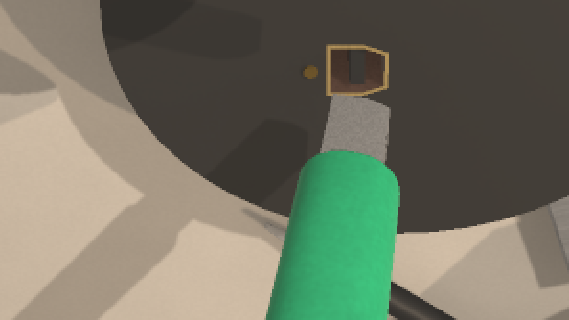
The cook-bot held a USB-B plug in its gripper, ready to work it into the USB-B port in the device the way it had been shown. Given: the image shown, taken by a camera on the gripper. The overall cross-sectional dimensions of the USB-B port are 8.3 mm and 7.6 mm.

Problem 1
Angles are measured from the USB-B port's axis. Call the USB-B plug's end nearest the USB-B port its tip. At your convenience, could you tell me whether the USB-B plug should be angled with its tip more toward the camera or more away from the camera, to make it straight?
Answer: Toward
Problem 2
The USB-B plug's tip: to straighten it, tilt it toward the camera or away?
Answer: Toward, by 5°.
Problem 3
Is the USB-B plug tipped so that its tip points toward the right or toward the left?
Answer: Its tip points toward the right.
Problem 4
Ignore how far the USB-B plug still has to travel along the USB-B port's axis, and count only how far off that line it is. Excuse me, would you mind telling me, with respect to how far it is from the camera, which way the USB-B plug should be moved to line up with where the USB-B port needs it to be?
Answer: Farther from the camera
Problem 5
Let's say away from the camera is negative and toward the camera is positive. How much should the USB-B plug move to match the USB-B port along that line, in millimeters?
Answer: -1.7 mm
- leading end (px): (360, 120)
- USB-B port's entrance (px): (357, 70)
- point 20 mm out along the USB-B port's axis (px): (364, 183)
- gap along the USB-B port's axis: 1.12 cm
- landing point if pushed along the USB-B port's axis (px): (357, 61)
